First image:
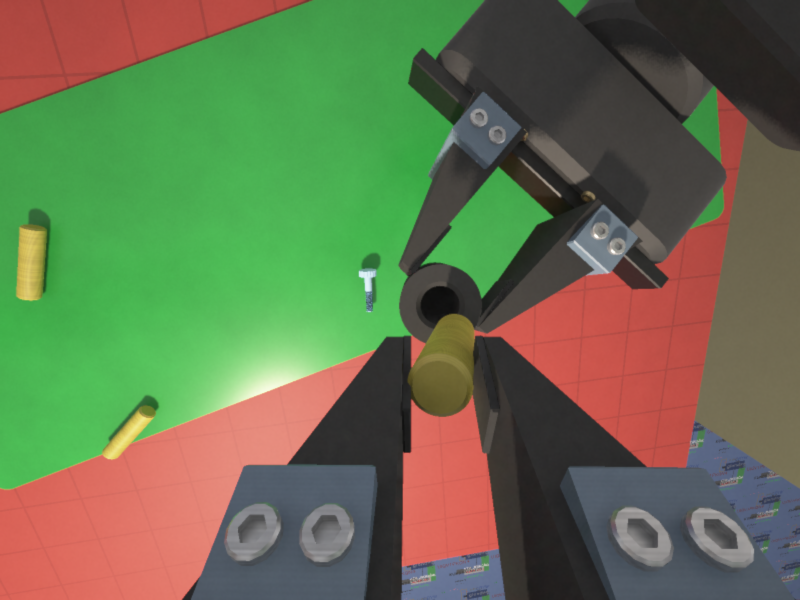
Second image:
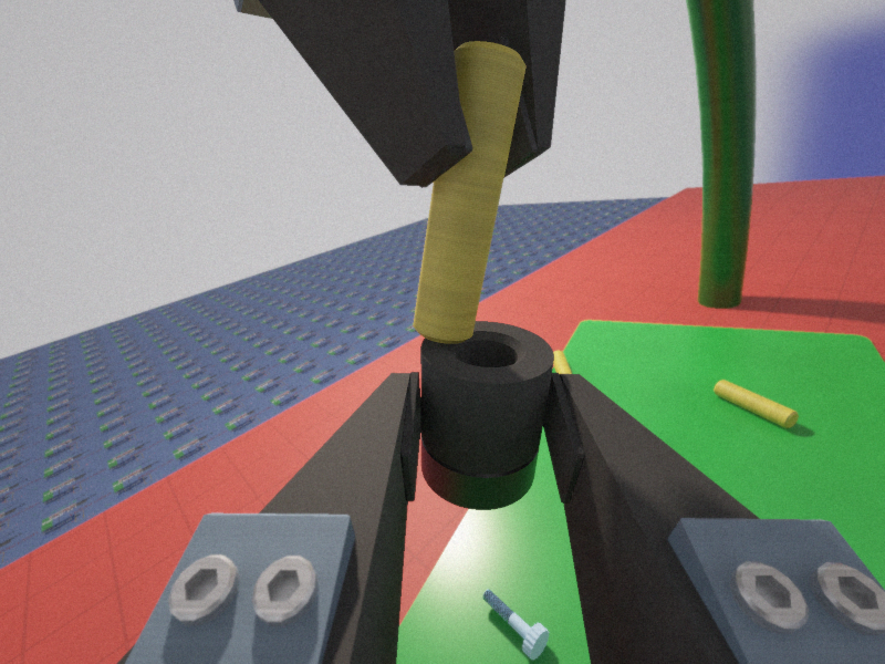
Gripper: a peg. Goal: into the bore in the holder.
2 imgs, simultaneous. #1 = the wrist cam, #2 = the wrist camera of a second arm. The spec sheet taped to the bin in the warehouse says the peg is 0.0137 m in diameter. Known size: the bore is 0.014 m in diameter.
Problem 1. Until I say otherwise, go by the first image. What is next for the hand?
Tilt the peg's back end 9.9 degrees to the right, pivoting on its leading end. Shift the peg 5 mm to the left and 9 mm toward the top of the picture. Then guide it straight in.
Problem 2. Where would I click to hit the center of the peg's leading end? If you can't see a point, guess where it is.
(454, 332)
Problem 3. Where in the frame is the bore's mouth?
(440, 305)
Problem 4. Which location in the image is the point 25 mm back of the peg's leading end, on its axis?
(449, 350)
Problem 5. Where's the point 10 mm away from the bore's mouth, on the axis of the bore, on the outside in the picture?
(442, 310)
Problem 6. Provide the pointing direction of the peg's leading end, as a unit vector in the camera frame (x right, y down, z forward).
[0.19, -0.13, 0.97]
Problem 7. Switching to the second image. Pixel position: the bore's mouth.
(486, 347)
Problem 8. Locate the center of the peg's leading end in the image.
(442, 334)
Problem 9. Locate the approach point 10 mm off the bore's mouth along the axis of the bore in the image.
(490, 305)
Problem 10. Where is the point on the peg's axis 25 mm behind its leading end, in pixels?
(461, 222)
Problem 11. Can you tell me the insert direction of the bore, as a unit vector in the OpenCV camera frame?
[-0.03, 0.90, 0.44]
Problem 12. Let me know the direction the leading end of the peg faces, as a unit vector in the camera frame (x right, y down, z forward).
[-0.16, 0.93, 0.34]
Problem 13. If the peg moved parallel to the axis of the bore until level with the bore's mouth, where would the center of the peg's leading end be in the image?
(442, 338)
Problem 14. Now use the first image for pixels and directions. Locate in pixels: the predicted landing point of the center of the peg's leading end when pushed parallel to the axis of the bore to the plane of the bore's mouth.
(454, 332)
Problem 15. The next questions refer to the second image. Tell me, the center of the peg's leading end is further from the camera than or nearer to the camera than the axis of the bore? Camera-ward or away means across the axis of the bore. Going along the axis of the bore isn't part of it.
Further
